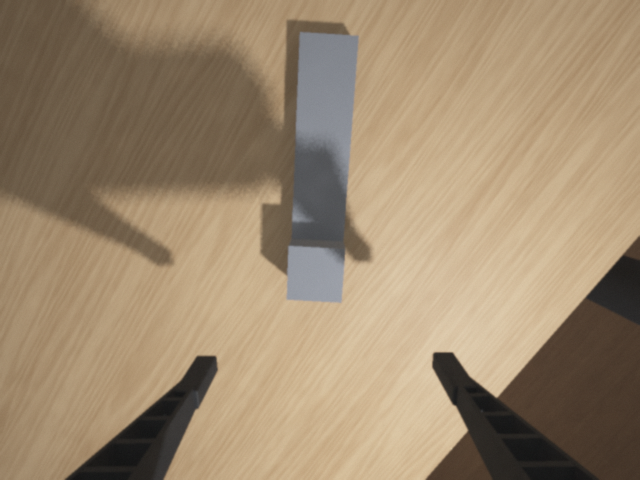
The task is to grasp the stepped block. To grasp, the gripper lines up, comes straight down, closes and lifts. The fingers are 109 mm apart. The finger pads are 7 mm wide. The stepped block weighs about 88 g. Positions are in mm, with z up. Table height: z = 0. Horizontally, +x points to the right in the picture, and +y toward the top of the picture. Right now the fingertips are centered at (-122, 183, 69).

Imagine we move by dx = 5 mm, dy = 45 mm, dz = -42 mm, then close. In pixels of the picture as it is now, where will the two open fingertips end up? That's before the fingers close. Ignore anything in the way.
(241, 256) and (422, 253)

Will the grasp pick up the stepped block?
Yes

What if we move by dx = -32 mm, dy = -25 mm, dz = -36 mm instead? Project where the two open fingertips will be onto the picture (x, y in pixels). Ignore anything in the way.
(187, 366) and (359, 363)

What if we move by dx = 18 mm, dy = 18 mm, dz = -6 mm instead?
(254, 325) and (466, 322)

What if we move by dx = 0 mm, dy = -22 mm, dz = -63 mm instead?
(246, 340) and (401, 337)

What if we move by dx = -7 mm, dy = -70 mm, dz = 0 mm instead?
(213, 475) and (410, 473)
